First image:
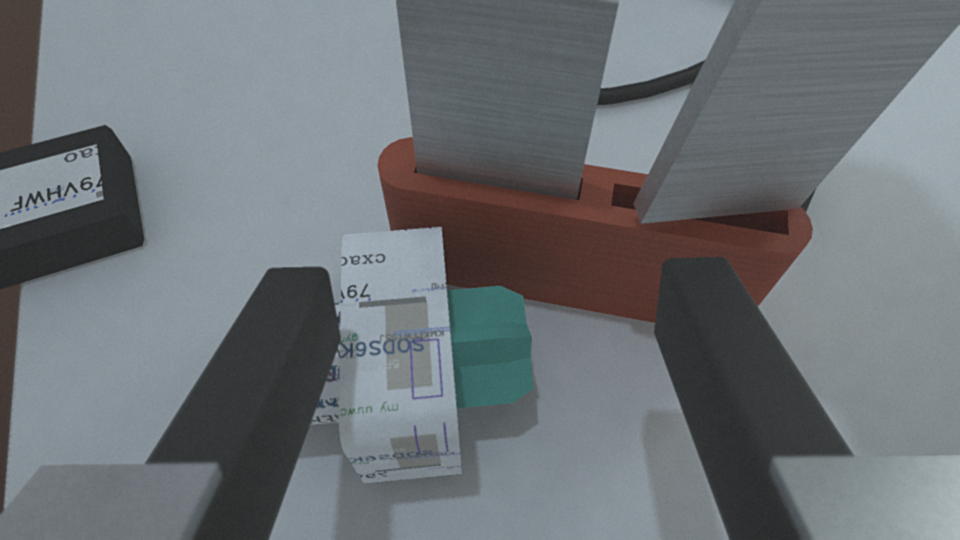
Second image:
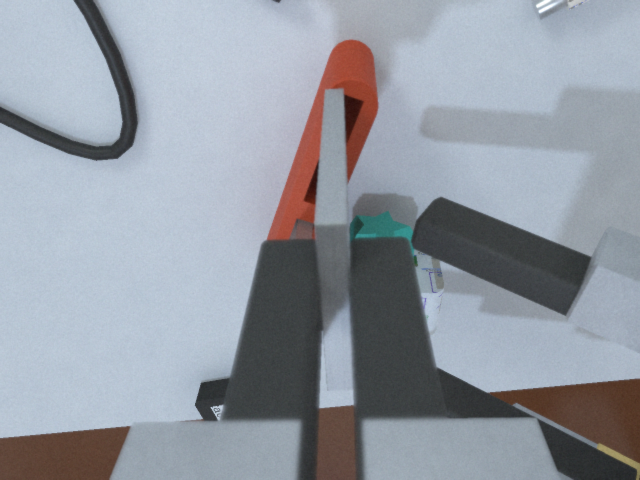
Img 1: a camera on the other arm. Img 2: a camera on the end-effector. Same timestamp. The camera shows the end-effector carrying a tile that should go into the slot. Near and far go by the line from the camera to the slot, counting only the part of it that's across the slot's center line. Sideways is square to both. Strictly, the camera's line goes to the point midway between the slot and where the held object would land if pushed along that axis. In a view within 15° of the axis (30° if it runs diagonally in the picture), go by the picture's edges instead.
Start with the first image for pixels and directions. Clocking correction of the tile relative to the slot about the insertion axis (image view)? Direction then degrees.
CW 22 deg
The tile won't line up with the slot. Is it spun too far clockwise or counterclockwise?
It's spun 22° too far counterclockwise.
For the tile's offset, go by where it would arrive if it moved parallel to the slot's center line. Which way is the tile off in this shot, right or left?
It's off to the right.
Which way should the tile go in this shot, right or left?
It should go left.
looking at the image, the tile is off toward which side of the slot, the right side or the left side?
the right side
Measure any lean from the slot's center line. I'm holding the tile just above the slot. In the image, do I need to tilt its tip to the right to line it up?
Yes
